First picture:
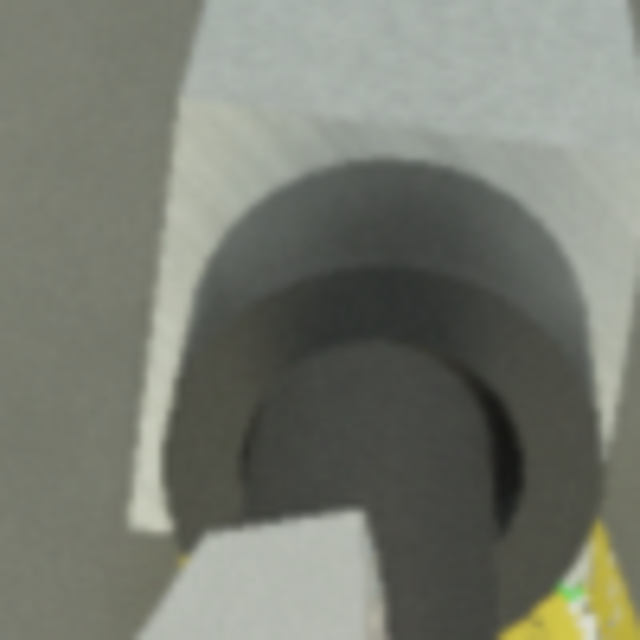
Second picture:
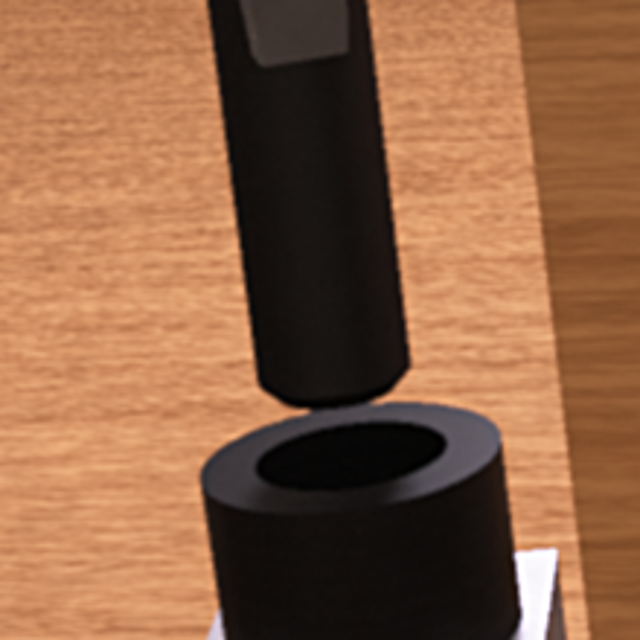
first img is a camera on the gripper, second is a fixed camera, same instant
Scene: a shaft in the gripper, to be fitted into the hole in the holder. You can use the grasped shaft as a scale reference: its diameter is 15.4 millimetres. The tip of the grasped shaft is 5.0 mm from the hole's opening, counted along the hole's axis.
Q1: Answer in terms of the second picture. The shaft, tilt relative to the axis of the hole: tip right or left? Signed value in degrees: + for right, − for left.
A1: -1
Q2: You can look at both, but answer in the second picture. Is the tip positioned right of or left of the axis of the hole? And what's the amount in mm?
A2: Left, 0.5 mm
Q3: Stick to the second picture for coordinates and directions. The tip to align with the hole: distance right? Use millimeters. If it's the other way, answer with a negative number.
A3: 0.5
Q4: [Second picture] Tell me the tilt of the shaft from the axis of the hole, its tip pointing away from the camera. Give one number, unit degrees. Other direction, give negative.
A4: -2
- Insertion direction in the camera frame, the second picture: [0.08, 0.95, 0.30]
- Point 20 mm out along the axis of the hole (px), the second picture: [324, 264]
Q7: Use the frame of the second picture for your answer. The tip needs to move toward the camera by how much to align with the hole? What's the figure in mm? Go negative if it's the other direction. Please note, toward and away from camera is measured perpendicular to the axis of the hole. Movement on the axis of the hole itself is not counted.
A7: 4.9
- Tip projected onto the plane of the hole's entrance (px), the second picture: [343, 439]
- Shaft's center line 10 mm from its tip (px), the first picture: [367, 510]
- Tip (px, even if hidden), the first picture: [370, 440]
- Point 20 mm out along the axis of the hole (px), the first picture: [375, 630]
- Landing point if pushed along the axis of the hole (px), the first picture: [372, 404]
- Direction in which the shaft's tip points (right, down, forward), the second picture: [0.08, 0.96, 0.26]
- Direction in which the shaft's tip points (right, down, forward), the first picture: [-0.03, -0.25, 0.97]
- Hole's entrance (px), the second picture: [351, 455]
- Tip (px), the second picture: [337, 392]
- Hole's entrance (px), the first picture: [382, 470]
